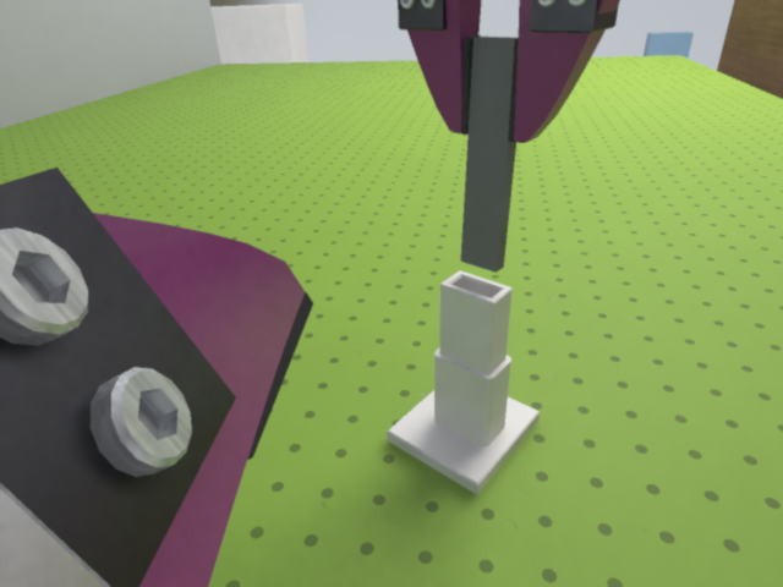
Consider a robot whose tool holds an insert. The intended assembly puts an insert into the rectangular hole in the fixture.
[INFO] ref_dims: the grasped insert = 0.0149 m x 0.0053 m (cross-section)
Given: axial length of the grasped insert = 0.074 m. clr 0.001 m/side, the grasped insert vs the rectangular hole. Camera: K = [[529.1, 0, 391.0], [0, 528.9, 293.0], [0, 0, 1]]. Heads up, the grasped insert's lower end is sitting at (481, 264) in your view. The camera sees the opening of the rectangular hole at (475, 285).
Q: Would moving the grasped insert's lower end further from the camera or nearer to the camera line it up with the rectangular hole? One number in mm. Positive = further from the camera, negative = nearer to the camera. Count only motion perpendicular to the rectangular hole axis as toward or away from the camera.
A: -3
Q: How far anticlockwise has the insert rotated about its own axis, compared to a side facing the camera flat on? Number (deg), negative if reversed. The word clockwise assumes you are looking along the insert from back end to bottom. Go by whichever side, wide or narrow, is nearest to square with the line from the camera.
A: -30
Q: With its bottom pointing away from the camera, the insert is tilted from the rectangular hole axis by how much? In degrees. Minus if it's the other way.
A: -2
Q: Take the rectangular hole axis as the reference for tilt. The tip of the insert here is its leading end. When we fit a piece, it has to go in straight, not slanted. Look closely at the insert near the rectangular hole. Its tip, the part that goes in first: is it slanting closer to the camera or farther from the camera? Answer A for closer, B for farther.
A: A
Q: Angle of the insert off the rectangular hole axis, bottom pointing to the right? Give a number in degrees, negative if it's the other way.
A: -1
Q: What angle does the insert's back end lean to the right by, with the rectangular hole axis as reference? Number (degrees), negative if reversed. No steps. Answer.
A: +1
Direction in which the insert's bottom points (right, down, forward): [0.01, 0.88, 0.48]
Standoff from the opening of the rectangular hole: 7 mm
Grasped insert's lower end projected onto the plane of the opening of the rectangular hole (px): (480, 281)
